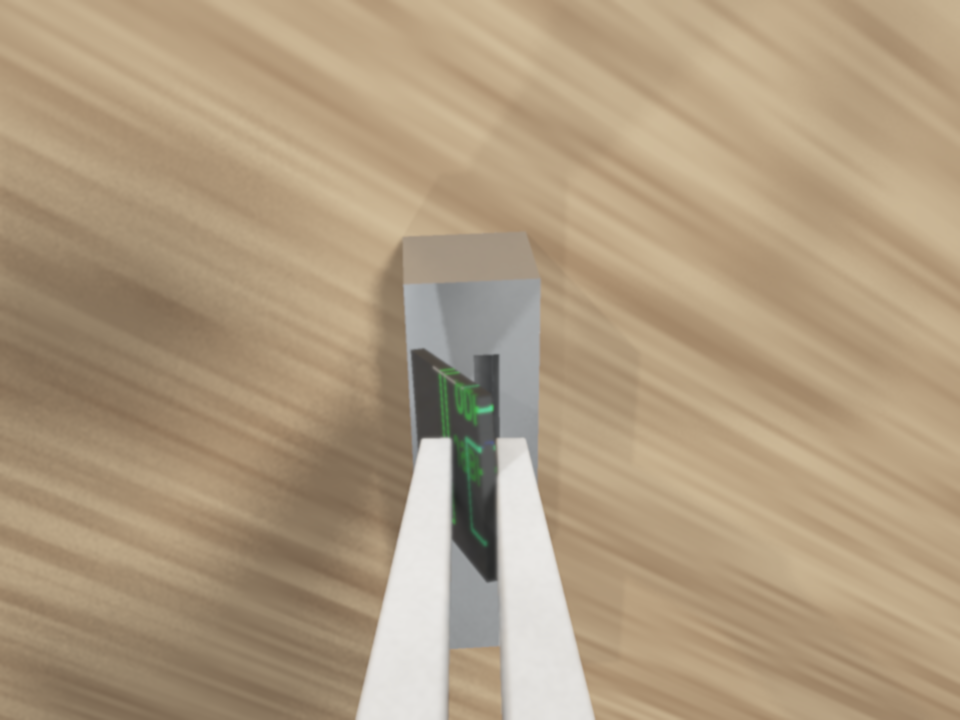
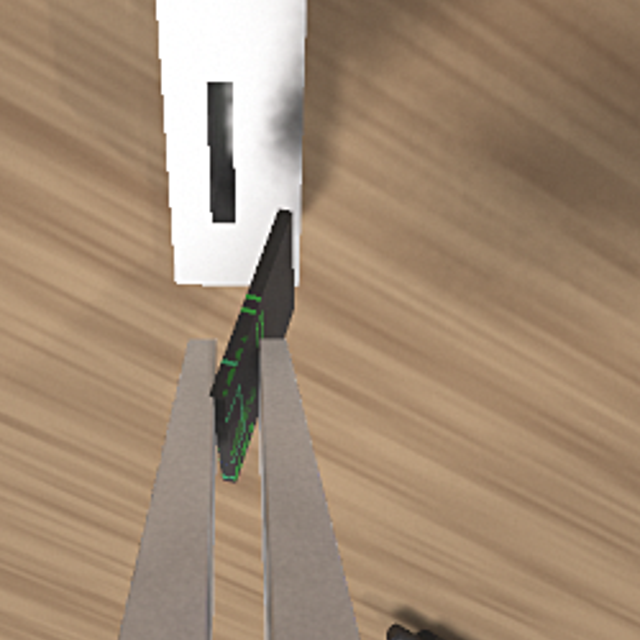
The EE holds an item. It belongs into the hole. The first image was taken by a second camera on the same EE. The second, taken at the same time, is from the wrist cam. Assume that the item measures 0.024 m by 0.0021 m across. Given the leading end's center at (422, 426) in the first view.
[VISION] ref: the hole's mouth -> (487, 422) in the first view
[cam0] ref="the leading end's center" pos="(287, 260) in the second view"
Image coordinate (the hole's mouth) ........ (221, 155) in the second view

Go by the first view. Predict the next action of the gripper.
Tilt the item's back end 15 degrees left and 15 degrees to the far side, pivoting on its leading end. Shift the item 10.3 mm right and 10.0 mm to the far side. Then slide it straight in.
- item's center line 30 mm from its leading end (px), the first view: (484, 485)
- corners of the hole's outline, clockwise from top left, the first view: (473, 355), (499, 353), (500, 485), (476, 486)
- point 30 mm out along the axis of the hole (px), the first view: (504, 532)
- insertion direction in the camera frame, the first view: [-0.07, -0.47, 0.88]
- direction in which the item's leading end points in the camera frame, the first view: [-0.31, -0.19, 0.93]
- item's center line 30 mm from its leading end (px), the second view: (227, 430)
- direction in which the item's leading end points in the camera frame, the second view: [0.29, -0.77, 0.57]
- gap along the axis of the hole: 15.1 mm
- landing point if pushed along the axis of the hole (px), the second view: (289, 206)
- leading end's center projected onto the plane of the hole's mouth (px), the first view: (420, 377)
